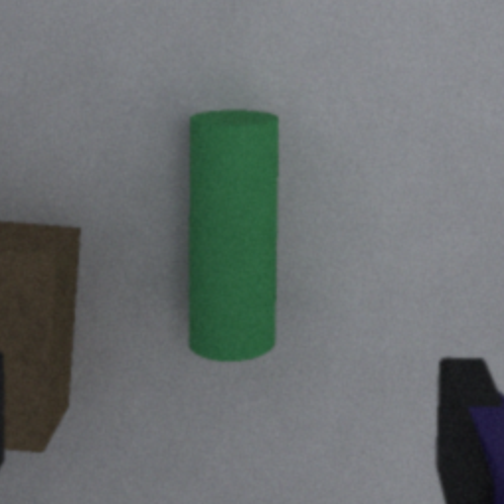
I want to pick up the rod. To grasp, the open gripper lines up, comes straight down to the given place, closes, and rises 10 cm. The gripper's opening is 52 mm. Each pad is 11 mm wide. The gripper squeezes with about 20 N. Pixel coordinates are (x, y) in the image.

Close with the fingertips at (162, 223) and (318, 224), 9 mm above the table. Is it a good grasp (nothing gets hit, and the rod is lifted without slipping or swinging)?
Yes.
